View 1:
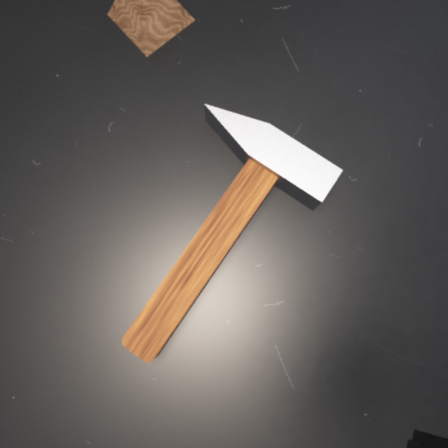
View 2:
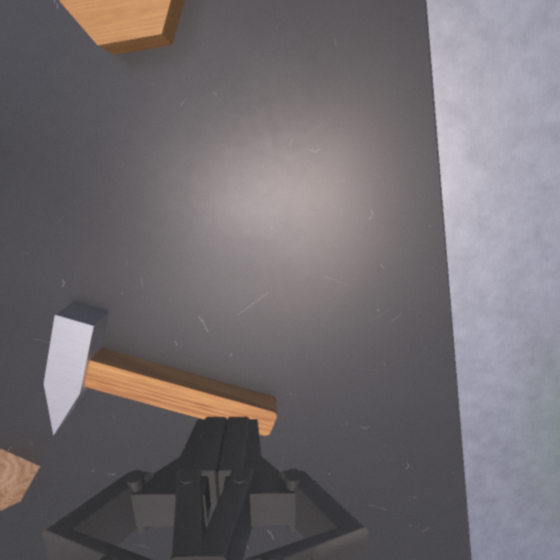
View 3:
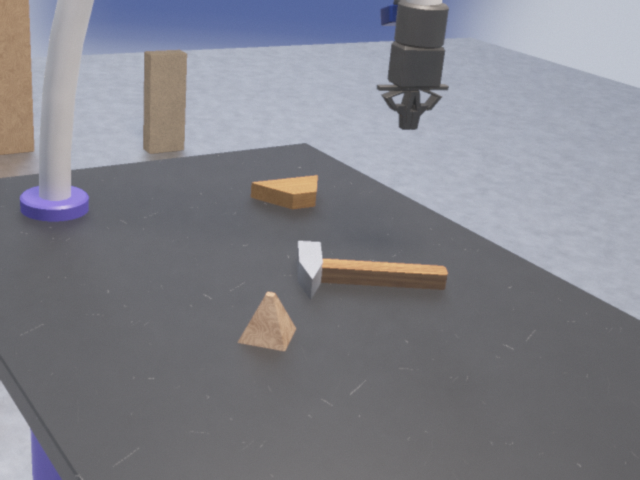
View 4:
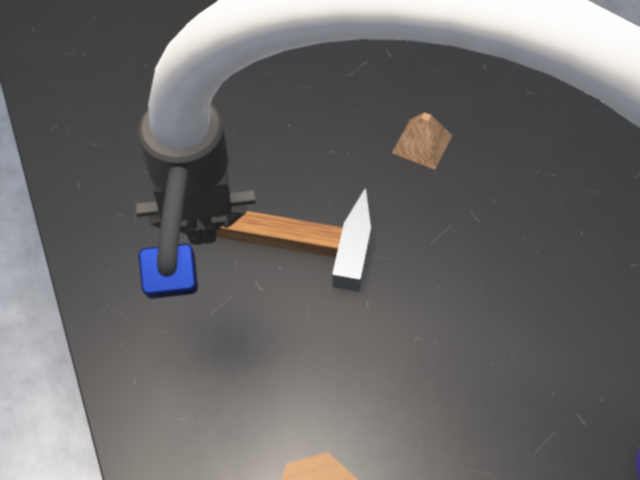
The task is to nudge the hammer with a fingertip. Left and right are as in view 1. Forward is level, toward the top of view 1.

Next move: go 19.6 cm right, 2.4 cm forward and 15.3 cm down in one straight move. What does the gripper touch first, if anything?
The trapezoidal wooden block
